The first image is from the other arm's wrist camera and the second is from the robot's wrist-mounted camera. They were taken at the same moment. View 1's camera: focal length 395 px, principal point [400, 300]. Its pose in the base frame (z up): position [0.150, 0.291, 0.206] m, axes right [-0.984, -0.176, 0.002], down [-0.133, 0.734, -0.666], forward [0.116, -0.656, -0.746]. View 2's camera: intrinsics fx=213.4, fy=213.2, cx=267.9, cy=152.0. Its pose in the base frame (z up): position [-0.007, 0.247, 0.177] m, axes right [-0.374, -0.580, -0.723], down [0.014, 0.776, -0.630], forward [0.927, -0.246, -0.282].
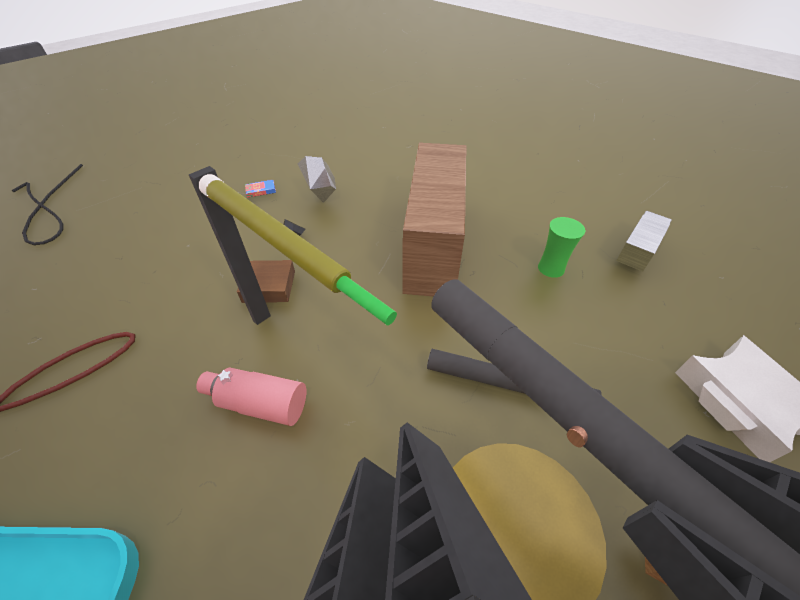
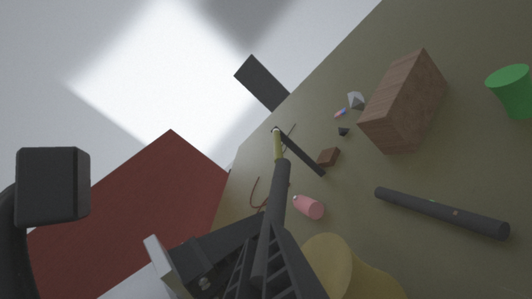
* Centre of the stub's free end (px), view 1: [391, 318]
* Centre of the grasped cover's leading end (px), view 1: [445, 295]
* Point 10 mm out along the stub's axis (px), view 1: [413, 334]
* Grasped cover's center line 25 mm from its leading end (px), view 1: [504, 345]
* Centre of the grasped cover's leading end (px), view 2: [283, 164]
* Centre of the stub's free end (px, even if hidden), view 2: [280, 174]
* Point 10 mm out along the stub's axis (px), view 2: [281, 180]
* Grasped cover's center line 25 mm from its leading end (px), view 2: [280, 183]
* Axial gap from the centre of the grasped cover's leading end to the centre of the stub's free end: 12 mm
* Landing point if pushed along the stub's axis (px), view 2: [282, 157]
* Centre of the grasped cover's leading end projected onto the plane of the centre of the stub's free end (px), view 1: [417, 277]
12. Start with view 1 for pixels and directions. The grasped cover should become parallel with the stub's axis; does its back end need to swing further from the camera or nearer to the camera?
Further
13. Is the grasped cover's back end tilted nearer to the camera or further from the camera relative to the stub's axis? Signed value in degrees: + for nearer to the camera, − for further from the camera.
8
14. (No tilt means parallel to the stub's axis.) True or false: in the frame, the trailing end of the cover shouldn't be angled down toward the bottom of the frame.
True
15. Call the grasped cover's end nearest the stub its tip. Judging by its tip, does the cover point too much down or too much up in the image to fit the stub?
up
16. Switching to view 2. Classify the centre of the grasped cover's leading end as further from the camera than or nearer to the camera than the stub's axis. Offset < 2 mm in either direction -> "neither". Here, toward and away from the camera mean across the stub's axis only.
Nearer
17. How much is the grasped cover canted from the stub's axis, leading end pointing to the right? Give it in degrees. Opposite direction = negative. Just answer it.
9
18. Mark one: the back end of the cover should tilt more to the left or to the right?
right
